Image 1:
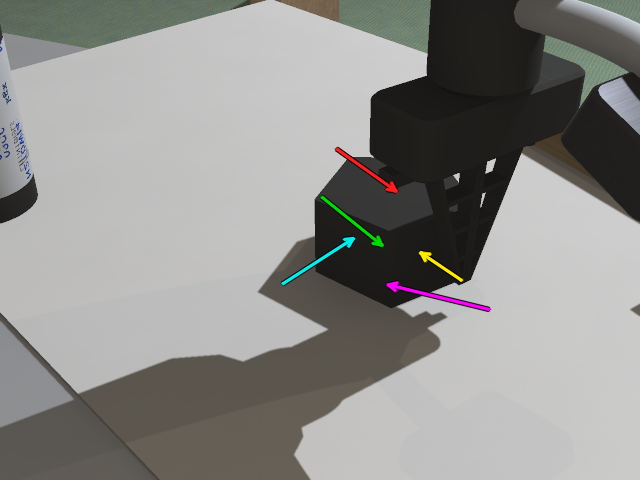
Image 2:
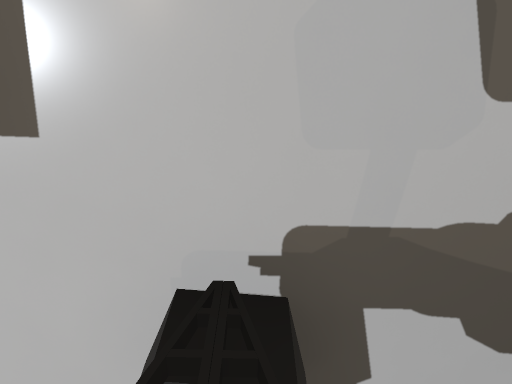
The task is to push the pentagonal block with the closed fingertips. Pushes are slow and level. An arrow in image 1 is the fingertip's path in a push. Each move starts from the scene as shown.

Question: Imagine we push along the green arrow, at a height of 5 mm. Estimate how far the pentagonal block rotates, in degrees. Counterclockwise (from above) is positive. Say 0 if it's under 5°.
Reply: 0

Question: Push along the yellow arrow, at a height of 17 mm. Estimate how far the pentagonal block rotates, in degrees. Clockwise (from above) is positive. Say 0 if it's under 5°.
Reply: 0
